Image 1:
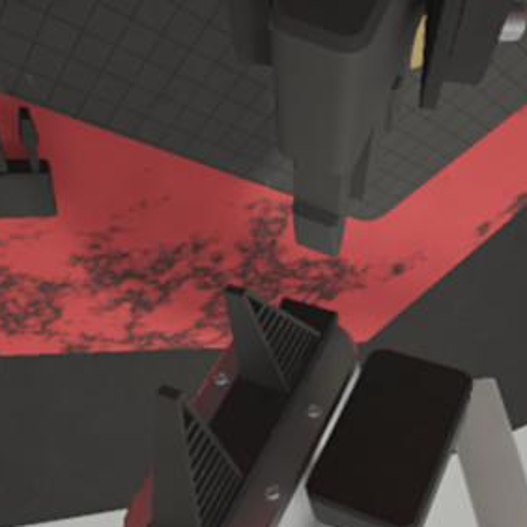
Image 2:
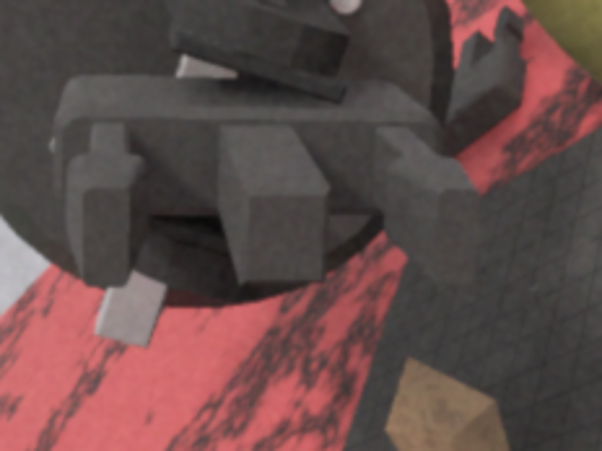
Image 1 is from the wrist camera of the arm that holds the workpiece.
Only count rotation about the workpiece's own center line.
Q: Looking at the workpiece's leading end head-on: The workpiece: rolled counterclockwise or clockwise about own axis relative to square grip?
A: Counterclockwise

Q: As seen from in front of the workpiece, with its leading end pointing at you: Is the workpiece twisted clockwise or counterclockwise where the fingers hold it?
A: Counterclockwise

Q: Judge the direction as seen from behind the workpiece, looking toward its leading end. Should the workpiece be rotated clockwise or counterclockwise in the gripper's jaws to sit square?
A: Counterclockwise

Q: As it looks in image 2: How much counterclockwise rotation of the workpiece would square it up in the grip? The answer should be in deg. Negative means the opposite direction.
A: -17
